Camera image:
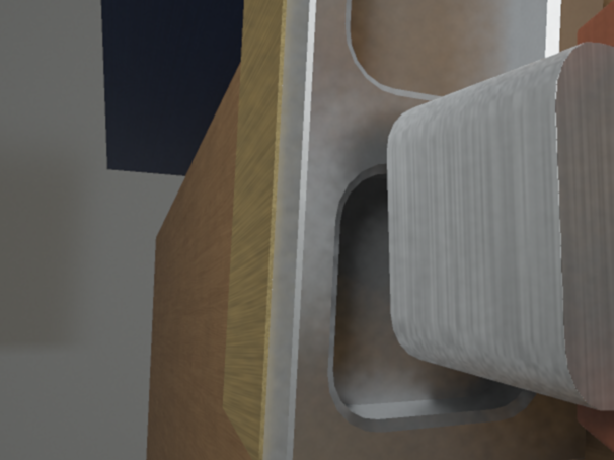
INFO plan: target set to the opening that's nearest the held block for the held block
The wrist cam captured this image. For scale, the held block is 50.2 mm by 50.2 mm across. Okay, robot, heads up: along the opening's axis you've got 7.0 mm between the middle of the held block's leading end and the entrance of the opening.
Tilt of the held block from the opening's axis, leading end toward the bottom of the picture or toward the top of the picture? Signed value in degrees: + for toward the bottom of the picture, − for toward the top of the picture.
3

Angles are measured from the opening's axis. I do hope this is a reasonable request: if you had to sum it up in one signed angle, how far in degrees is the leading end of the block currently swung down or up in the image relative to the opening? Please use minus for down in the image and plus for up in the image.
-3°

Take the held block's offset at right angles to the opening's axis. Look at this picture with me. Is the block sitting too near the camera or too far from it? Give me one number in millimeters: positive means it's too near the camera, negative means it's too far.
-2 mm

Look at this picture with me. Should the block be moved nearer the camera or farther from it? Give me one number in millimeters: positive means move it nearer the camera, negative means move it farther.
+2 mm

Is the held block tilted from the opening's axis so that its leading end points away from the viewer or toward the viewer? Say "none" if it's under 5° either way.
toward

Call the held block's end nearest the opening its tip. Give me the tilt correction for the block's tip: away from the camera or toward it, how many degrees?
Away from the camera, 7°

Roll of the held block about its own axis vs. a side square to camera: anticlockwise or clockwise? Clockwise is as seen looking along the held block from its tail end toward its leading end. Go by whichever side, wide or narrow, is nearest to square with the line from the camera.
clockwise

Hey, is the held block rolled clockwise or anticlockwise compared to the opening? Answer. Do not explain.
anticlockwise

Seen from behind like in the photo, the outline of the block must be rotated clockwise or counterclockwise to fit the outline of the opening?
clockwise

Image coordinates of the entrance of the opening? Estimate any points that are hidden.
(449, 297)

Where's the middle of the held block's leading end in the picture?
(484, 232)

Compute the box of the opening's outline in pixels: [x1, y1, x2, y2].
[334, 167, 546, 427]

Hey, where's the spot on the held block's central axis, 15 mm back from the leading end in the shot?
(546, 229)

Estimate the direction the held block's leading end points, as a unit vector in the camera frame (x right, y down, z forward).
[-0.46, 0.04, 0.89]

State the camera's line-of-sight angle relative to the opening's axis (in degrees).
37°

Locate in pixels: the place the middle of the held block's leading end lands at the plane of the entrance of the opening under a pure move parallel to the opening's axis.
(463, 231)

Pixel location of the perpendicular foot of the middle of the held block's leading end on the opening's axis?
(469, 301)
